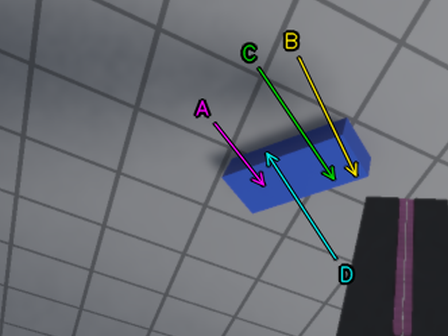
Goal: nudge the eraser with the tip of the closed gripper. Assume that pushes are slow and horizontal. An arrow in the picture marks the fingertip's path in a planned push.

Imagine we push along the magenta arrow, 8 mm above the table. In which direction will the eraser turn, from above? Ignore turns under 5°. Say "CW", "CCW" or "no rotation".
CCW

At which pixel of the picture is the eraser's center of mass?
(297, 167)

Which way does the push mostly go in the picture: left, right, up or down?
down

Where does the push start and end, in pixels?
From (215, 123) to (263, 184)
